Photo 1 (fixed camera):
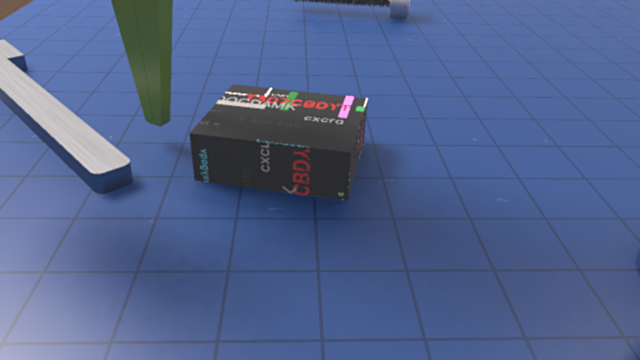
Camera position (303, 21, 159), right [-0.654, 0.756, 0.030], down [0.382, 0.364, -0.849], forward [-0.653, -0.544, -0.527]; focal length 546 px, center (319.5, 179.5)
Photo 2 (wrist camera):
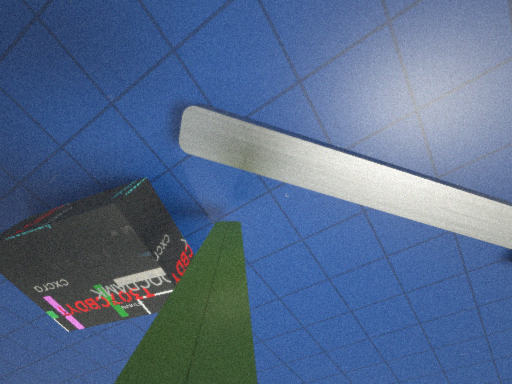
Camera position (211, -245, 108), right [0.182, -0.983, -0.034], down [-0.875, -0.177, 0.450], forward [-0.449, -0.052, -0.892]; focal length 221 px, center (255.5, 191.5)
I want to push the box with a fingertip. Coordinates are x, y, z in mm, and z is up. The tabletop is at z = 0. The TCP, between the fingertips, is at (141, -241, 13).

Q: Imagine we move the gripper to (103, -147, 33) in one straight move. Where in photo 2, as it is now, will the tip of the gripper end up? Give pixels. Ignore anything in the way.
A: (28, 278)

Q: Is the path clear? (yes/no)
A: no

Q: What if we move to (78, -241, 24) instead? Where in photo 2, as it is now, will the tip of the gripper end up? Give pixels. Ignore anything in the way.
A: (213, 320)

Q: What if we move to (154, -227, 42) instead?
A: (188, 236)
